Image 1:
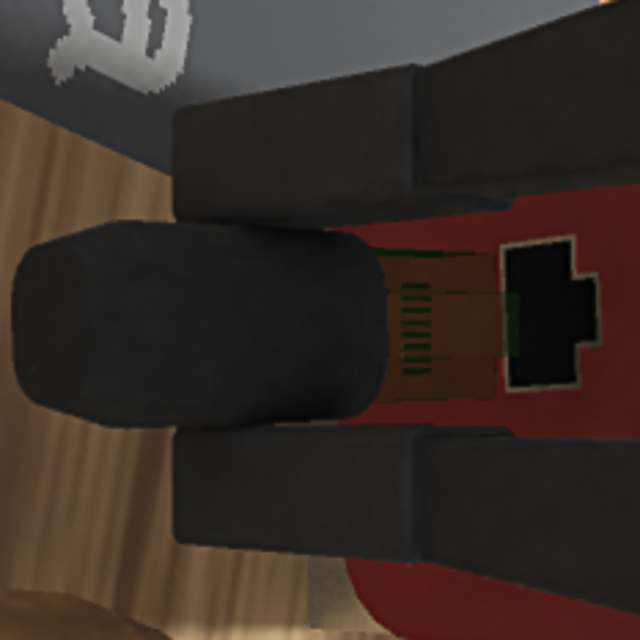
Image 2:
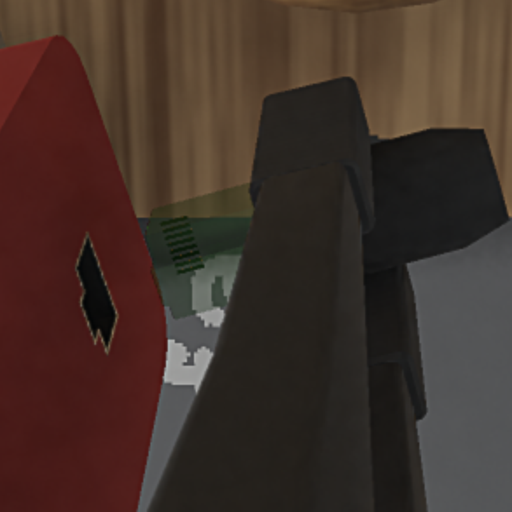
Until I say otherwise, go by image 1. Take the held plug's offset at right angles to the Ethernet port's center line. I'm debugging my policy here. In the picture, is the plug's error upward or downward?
Downward
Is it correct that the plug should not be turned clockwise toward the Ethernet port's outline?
Yes
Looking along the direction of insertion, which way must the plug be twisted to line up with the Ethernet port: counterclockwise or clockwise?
counterclockwise
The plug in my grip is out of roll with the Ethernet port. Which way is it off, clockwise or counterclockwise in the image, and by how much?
Clockwise, by 2.7°.
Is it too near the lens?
No
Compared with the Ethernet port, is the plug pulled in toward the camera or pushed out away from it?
Pushed out
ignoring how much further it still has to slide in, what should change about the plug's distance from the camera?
make it closer
